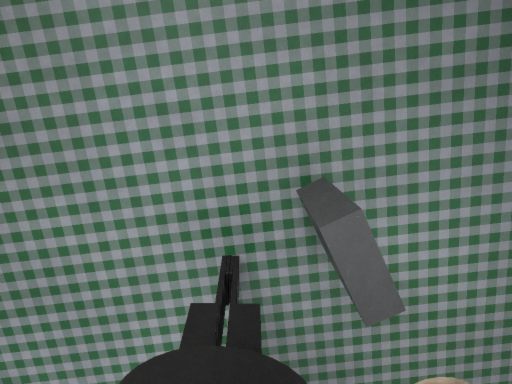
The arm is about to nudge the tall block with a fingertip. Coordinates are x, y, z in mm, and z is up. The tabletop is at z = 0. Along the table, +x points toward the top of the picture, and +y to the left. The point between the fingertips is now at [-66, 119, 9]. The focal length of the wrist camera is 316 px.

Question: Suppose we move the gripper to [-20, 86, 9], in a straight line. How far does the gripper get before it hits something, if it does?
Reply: About 45 mm
